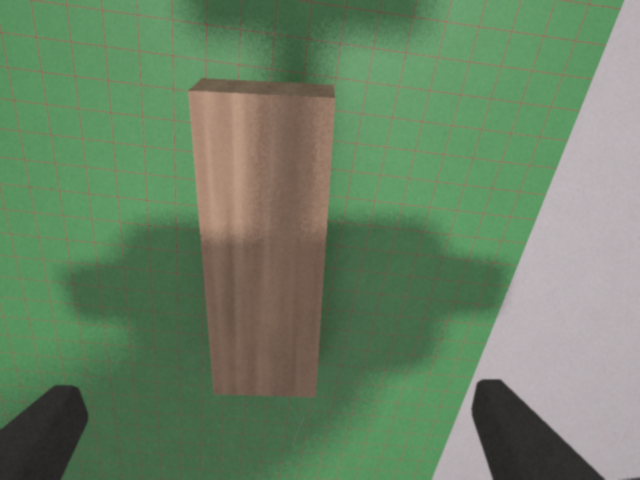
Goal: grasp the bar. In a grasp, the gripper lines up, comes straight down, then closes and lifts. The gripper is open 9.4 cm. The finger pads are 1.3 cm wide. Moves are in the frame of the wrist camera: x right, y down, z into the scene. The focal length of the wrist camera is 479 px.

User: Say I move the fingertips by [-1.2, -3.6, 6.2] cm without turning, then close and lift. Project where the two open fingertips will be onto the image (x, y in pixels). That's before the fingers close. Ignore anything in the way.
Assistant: [133, 247] and [387, 244]

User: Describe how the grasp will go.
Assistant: It's held firmly, and lifts cleanly.
